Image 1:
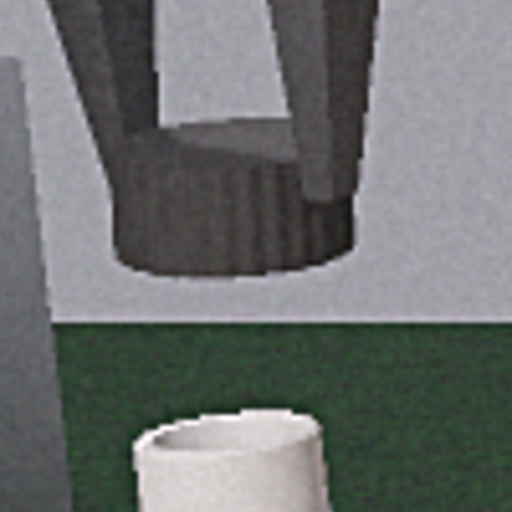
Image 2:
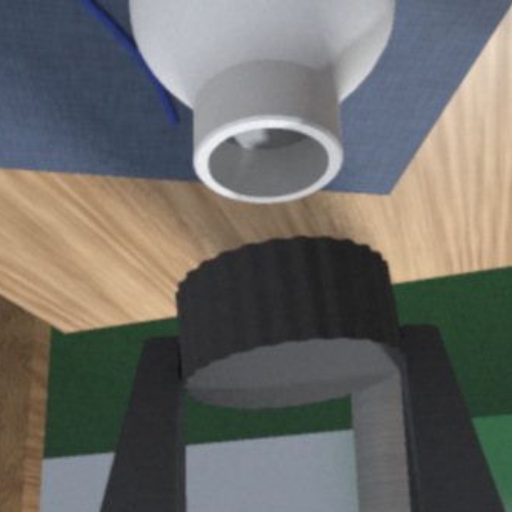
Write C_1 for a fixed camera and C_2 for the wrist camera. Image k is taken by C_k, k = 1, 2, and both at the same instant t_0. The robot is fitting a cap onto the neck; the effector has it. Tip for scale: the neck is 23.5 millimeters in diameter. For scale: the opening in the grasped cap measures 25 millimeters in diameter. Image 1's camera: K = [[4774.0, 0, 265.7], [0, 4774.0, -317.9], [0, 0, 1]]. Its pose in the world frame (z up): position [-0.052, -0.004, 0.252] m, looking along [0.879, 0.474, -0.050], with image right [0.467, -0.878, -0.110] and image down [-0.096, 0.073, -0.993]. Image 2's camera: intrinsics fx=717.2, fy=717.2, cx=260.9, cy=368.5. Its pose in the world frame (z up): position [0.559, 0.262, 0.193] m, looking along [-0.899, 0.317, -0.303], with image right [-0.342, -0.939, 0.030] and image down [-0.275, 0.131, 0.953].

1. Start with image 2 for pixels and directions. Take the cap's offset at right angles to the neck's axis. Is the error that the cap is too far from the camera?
No
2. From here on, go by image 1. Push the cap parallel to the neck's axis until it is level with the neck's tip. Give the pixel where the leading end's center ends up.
(254, 427)
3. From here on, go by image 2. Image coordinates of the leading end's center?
(282, 287)
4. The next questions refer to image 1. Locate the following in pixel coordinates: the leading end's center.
(234, 249)
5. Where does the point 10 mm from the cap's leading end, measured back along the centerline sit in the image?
(230, 171)
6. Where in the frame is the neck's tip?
(226, 432)
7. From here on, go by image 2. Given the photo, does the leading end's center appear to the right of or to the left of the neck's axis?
right
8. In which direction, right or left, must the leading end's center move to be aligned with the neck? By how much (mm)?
left, 1.3 mm
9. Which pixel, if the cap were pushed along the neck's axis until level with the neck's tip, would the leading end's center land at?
(276, 151)
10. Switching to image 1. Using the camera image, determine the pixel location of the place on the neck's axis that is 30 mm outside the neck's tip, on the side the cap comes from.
(200, 197)
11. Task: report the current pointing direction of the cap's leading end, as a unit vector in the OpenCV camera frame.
[0.05, 0.99, 0.12]
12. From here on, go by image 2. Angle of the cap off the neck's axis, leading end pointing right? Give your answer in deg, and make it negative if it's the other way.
-5.1
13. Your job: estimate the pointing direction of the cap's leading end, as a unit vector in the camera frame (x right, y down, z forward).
[-0.12, -0.95, 0.30]
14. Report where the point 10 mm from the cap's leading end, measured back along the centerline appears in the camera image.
(291, 353)
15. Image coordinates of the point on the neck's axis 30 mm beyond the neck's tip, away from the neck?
(275, 344)
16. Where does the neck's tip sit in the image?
(268, 165)
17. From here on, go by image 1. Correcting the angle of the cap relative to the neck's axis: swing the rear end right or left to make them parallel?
left
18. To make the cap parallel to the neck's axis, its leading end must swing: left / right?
right
